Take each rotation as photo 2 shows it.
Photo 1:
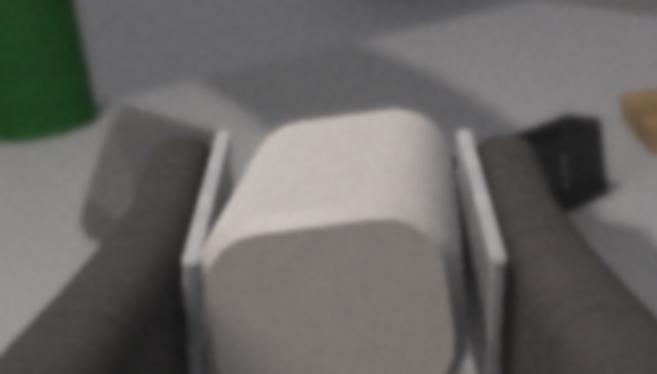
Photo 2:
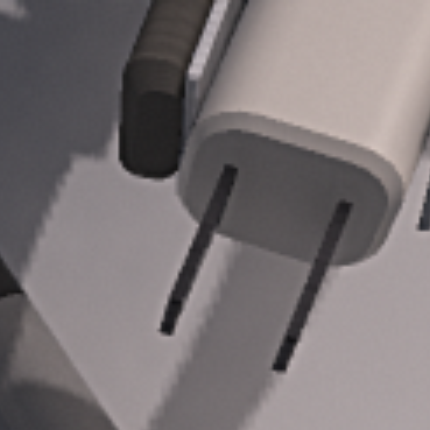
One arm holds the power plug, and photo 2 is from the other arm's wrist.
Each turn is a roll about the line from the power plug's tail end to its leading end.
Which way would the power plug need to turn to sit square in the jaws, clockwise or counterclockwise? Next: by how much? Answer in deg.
Counterclockwise, 8°
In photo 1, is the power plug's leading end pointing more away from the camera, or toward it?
Away
